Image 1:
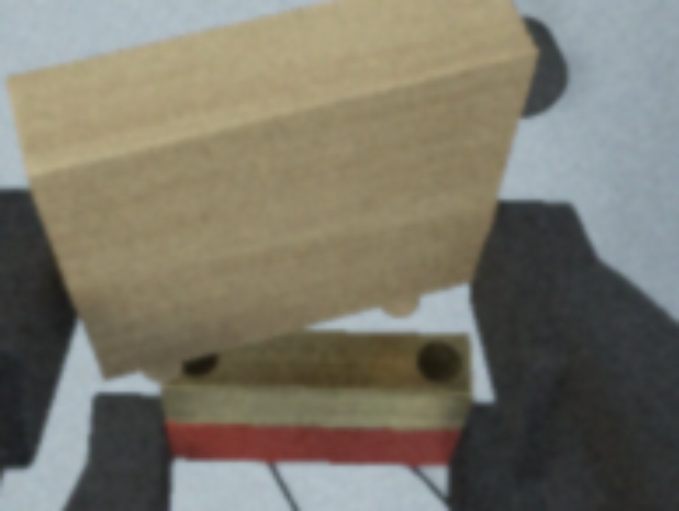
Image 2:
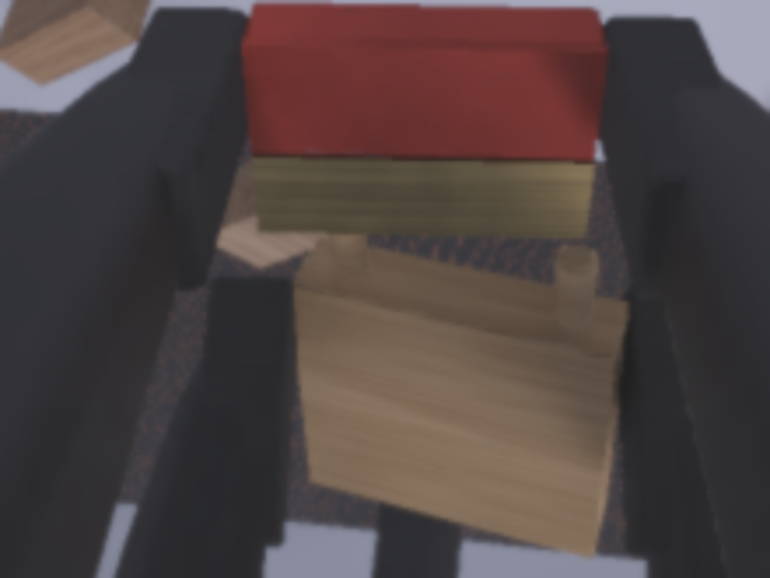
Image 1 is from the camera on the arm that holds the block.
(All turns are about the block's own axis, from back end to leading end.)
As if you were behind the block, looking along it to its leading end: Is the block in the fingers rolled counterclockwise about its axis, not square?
Yes

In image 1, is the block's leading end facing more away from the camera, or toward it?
Away

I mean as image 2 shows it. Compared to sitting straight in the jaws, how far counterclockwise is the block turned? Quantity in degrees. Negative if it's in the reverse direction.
-17

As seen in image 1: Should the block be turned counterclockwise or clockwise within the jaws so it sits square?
Clockwise

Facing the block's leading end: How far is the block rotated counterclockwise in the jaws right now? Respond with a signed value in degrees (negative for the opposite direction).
-17
